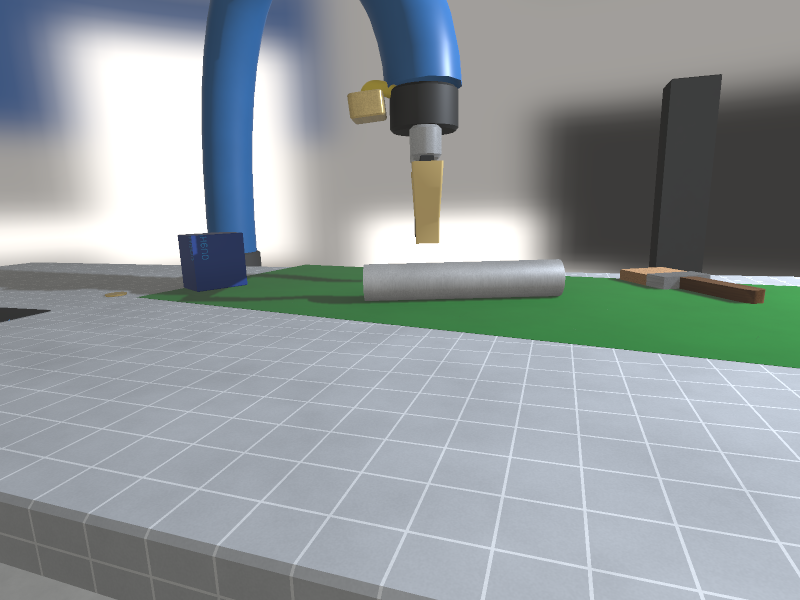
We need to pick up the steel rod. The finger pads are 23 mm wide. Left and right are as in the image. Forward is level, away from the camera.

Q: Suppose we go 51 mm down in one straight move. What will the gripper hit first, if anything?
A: The steel rod
